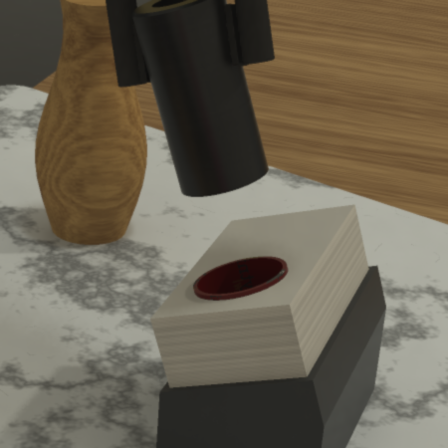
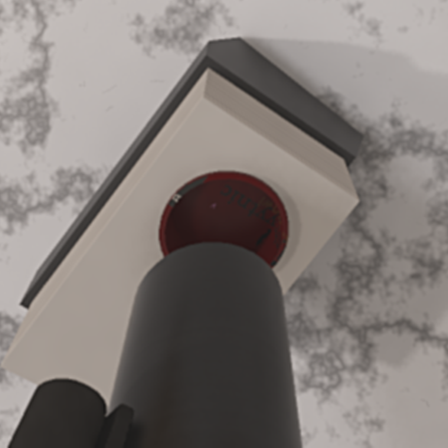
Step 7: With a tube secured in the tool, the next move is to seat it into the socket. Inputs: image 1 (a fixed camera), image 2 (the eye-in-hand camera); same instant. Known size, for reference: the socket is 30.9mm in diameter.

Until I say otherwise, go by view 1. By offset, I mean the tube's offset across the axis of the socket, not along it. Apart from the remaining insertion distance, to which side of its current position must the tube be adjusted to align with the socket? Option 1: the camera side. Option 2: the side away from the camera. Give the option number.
2
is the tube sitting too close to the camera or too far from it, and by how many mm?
too close to the camera, 3.2 mm
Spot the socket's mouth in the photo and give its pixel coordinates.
(239, 275)
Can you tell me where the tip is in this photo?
(224, 179)
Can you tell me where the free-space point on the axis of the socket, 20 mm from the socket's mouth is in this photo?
(226, 222)
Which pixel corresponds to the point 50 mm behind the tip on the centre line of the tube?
(186, 36)
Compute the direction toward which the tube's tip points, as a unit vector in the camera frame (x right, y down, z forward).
[0.27, 0.88, 0.39]
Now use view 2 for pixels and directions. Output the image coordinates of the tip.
(209, 309)
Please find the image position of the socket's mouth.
(224, 233)
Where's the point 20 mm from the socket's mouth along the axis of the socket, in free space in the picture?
(222, 279)
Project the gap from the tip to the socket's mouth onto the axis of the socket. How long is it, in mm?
35.9 mm
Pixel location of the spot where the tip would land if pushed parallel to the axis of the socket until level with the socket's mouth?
(215, 220)
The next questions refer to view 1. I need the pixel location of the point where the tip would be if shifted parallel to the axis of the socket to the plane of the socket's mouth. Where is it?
(249, 276)
